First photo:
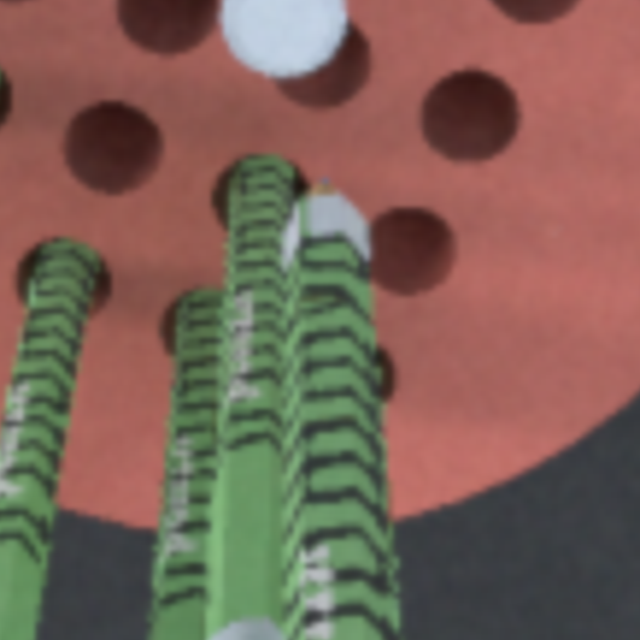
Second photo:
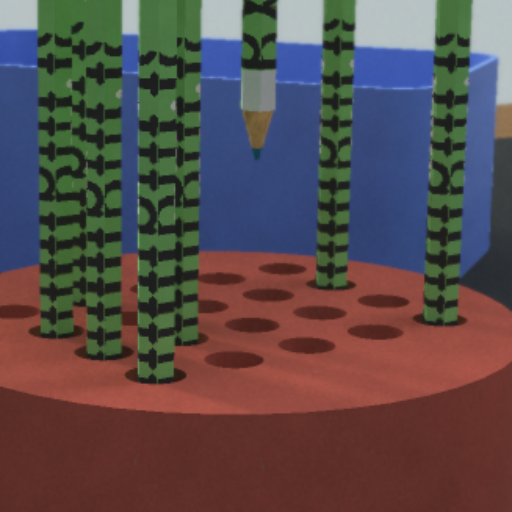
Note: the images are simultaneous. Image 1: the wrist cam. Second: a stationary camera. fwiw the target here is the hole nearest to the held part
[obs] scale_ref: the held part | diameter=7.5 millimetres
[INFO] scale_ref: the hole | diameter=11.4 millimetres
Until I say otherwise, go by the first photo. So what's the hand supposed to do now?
It's lined up and straight, so slide it straight in.
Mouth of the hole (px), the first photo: [320, 61]
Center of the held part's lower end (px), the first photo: [324, 182]
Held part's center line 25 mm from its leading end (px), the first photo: [328, 302]
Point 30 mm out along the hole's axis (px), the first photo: [324, 170]
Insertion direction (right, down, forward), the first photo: [-0.04, -0.59, 0.81]
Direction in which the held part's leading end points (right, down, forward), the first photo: [-0.04, -0.59, 0.81]
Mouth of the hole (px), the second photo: [252, 325]
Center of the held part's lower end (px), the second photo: [256, 160]
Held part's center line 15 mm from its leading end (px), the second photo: [258, 85]
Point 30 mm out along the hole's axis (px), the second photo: [255, 180]
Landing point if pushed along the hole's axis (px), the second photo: [253, 324]
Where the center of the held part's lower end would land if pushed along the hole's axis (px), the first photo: [320, 56]
